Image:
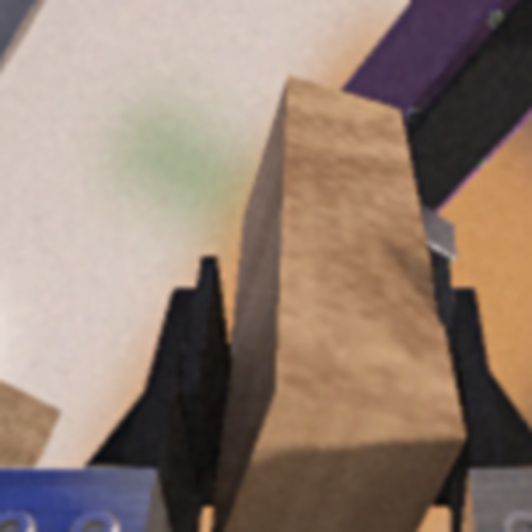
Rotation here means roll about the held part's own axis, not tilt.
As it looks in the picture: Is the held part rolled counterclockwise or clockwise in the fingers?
Clockwise

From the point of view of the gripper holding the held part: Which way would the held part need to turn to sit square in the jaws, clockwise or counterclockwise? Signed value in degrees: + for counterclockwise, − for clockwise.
19.2

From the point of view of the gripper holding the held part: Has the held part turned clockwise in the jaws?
Yes

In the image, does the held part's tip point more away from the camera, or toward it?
Away
